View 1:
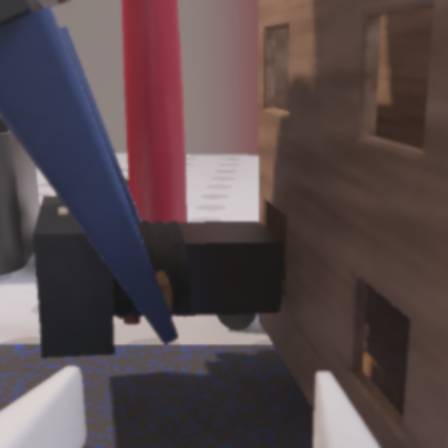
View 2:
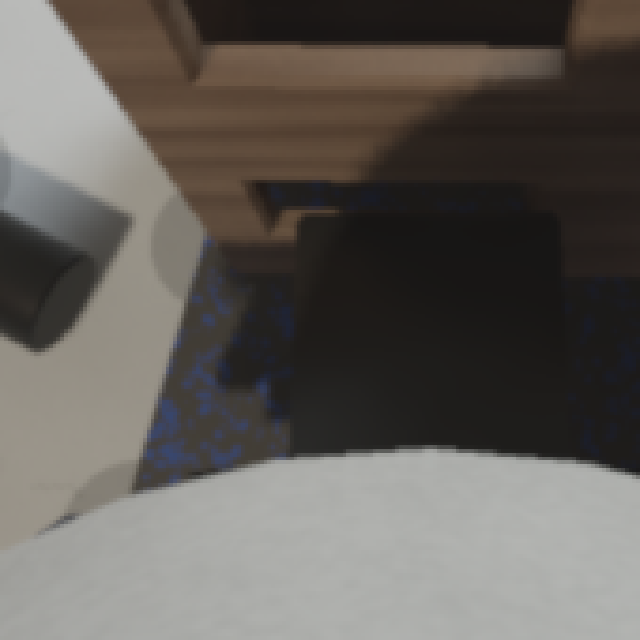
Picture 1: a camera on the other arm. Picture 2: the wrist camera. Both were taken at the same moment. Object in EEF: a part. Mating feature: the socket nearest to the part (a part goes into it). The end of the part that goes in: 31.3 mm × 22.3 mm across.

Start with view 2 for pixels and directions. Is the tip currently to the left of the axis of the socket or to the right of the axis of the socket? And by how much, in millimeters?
4.3 mm right

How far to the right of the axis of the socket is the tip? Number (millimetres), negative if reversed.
+4.3

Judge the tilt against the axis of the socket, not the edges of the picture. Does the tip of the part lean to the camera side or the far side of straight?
It leans to the far side, by 2°.

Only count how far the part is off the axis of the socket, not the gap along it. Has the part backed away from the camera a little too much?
Yes

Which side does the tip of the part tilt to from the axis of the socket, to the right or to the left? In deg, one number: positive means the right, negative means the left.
-1
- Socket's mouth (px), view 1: (273, 245)
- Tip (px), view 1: (271, 265)
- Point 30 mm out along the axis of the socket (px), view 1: (181, 249)
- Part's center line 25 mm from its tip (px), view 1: (194, 266)
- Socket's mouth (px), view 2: (394, 212)
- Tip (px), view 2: (428, 237)
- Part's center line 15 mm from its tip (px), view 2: (429, 353)
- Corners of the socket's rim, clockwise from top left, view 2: (248, 182), (535, 185), (519, 237), (274, 235)
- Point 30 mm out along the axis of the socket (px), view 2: (390, 457)
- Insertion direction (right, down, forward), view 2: [0.01, -0.96, 0.27]
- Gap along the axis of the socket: 1.8 mm
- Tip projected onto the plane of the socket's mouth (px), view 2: (428, 224)
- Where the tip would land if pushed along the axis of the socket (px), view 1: (276, 264)

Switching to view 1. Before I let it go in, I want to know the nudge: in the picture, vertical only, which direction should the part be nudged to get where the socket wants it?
Up

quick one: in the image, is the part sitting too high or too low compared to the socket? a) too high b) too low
b
